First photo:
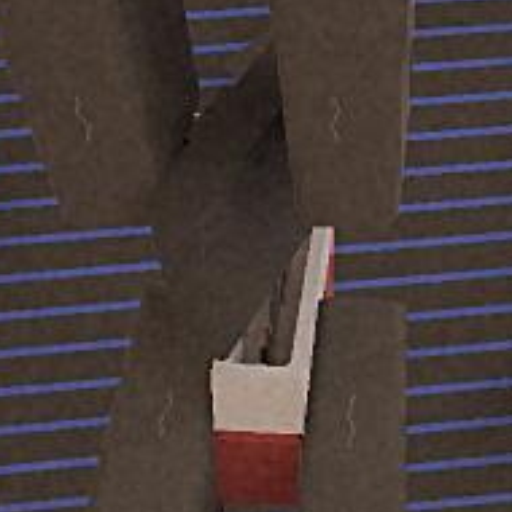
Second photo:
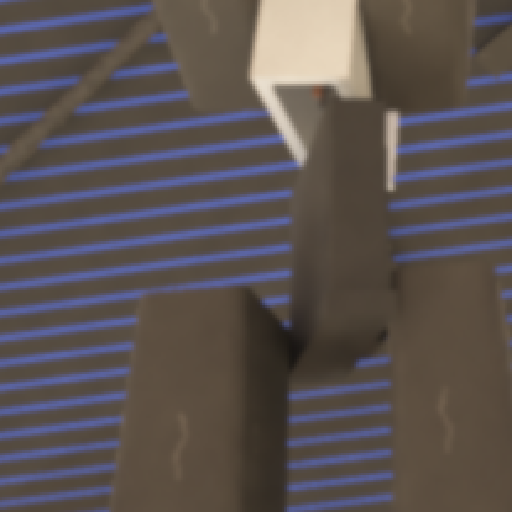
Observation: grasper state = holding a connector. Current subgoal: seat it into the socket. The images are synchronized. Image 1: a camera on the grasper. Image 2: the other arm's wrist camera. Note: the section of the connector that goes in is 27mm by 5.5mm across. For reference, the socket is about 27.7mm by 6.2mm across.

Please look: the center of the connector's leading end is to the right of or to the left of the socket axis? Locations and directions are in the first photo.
left
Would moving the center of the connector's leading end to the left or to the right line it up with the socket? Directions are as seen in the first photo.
right
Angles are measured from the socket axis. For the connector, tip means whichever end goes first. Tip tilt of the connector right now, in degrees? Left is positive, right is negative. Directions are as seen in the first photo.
-5°
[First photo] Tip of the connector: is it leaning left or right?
Right.
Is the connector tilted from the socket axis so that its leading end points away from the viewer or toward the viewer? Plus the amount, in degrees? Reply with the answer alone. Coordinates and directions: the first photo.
toward, 2°
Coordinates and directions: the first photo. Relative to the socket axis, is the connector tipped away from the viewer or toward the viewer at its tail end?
away
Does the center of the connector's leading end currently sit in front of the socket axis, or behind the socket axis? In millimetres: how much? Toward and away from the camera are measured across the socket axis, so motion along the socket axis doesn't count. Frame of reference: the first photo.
in front, 2 mm
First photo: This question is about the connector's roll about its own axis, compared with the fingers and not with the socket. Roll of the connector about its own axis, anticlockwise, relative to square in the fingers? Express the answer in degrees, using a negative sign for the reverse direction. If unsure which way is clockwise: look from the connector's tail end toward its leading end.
-19
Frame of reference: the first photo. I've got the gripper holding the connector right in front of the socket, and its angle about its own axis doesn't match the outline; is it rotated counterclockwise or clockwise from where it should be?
It's rotated 19° clockwise from where it should be.
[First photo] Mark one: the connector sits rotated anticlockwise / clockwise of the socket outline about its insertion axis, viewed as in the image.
clockwise
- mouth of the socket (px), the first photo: (278, 262)
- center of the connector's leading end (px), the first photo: (264, 263)
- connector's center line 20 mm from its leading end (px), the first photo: (241, 120)
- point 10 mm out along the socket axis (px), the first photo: (277, 197)
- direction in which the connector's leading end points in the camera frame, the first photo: [-0.01, 0.79, 0.61]
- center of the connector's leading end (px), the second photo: (335, 149)
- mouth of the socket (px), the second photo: (328, 138)
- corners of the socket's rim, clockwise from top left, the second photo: (269, 83), (335, 83), (378, 184), (323, 184)
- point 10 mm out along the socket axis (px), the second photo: (318, 231)
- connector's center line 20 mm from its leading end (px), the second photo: (335, 347)
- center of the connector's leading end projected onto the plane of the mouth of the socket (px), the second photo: (337, 131)
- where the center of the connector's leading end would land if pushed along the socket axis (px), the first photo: (264, 275)
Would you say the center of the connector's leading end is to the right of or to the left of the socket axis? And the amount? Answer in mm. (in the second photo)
right, 1 mm
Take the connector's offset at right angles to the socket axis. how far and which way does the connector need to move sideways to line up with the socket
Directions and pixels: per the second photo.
1 mm left
